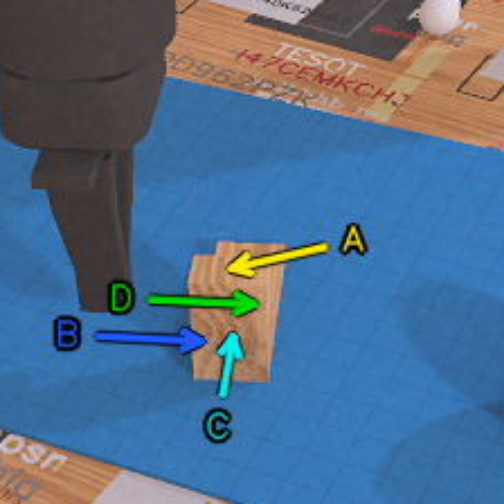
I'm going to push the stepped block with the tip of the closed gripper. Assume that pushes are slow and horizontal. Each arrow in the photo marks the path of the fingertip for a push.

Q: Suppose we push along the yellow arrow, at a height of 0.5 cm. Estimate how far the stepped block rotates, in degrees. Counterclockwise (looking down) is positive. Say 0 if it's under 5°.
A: 34

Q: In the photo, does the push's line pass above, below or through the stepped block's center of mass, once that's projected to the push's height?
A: Above it

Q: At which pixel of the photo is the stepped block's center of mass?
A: (236, 309)

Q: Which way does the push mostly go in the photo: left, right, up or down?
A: left

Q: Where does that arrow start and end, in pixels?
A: From (324, 247) to (231, 268)
